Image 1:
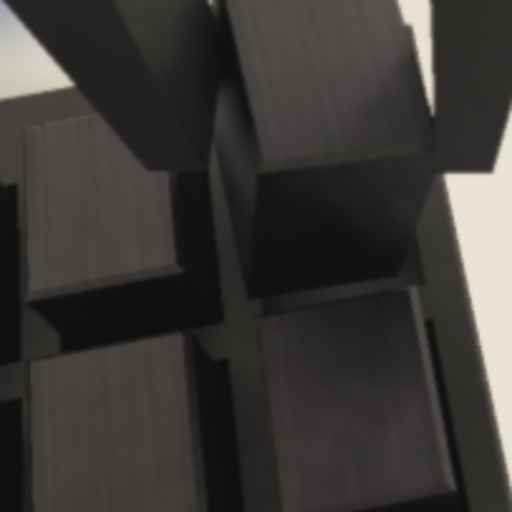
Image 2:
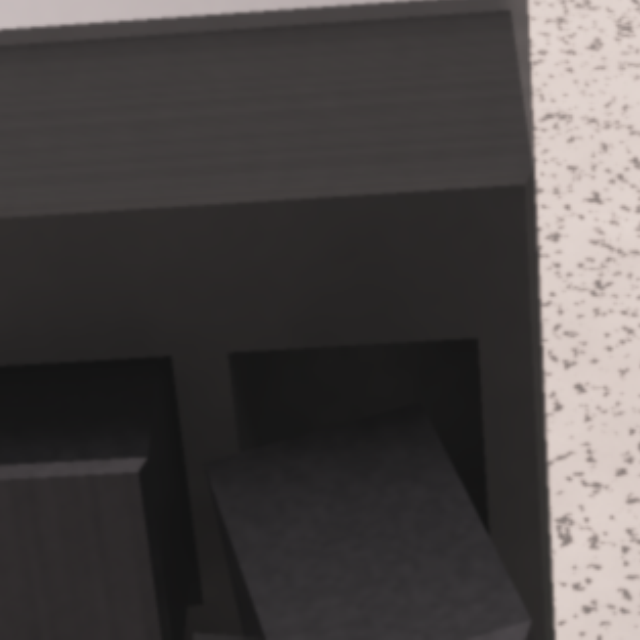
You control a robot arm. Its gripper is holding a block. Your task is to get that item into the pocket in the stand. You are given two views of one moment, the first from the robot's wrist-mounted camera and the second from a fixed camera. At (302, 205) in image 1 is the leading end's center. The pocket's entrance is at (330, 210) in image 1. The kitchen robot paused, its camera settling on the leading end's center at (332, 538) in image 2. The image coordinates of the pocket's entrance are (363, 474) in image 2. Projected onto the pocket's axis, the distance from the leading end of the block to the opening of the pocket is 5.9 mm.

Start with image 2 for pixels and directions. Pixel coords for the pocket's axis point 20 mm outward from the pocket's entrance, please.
(365, 624)
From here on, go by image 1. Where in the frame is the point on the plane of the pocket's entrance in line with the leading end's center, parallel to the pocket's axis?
(311, 228)
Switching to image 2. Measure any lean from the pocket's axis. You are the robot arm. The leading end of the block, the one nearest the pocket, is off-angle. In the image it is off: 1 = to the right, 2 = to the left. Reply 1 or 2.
2
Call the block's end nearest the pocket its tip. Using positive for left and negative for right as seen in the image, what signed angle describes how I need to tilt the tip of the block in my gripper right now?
-15°
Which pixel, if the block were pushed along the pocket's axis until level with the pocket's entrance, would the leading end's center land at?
(333, 496)
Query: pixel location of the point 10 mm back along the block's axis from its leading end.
(363, 613)
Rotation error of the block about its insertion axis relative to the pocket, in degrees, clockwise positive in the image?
-5
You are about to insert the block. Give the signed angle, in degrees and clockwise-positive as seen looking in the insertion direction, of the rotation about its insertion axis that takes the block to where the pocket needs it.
+5°
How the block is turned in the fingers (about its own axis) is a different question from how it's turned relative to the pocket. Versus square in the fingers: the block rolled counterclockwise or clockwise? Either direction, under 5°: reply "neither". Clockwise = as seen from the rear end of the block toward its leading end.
counterclockwise
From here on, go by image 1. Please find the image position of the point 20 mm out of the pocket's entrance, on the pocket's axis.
(301, 122)
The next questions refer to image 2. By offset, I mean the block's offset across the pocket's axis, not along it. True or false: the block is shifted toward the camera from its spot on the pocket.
False
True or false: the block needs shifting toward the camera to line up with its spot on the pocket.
True
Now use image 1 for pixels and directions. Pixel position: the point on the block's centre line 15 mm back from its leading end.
(313, 138)
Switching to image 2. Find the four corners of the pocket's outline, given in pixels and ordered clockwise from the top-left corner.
(227, 352), (478, 337), (492, 590), (256, 602)
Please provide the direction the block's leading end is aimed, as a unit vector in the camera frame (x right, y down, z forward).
[-0.21, -0.47, 0.86]
